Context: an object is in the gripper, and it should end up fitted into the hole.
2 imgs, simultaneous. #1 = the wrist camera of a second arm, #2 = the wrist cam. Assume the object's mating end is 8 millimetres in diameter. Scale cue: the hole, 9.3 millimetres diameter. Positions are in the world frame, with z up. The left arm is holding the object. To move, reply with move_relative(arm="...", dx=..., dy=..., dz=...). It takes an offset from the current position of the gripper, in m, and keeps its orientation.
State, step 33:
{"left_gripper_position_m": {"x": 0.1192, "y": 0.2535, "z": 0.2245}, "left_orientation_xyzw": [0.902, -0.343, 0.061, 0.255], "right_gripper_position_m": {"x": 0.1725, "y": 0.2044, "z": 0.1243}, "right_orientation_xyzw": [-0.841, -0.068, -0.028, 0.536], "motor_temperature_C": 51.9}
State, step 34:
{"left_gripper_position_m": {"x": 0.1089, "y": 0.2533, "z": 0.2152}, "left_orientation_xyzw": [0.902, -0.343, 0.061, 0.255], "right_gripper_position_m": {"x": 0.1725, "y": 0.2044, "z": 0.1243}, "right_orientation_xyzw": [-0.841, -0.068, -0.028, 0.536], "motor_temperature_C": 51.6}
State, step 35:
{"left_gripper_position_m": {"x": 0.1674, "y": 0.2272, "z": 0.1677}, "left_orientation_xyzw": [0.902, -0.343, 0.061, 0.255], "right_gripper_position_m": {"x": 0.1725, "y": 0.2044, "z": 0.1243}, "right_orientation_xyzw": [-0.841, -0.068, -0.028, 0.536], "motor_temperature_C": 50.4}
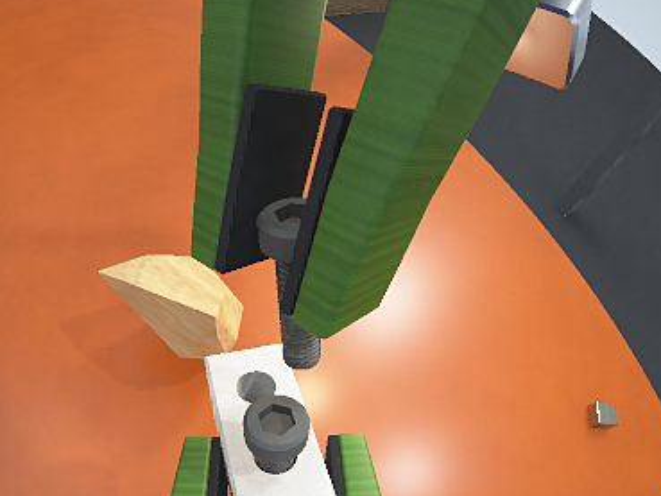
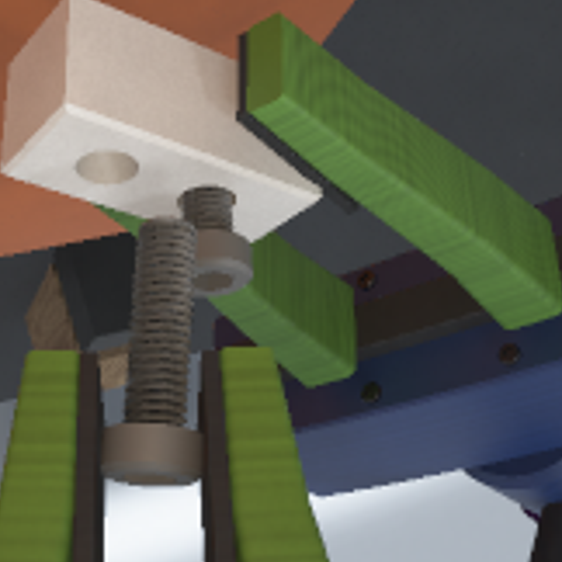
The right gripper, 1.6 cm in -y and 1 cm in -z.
move_relative(arm="right", dx=0.0000, dy=-0.0160, dz=-0.0100)
